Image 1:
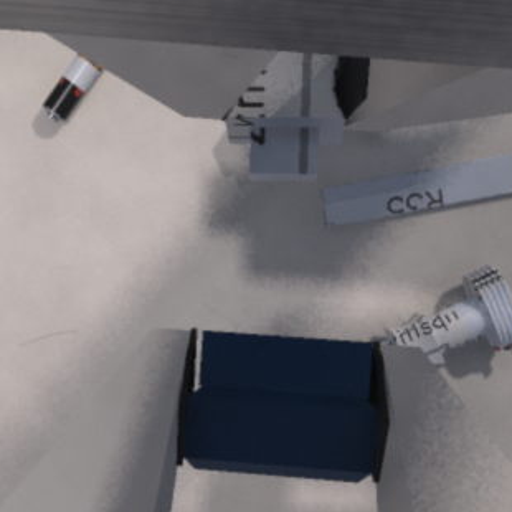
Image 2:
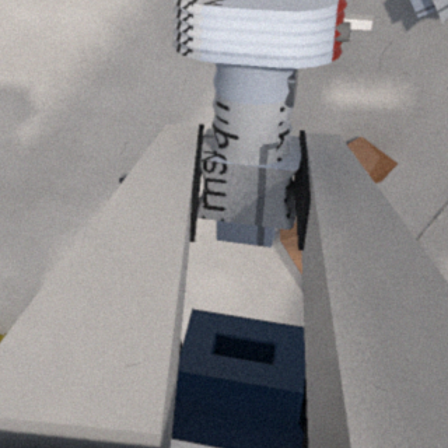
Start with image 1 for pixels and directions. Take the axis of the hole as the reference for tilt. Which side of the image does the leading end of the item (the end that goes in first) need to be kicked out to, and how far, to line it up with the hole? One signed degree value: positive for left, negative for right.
2.4°
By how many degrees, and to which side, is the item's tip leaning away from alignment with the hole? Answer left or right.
2.4 degrees, right
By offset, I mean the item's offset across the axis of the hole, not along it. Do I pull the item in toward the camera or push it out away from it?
Pull it in toward the camera, 3.6 mm.
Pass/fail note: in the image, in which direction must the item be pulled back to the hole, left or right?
Right
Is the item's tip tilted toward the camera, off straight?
Yes.
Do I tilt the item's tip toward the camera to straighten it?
No.
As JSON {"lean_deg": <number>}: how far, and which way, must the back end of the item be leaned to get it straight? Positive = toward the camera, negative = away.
{"lean_deg": 4.7}
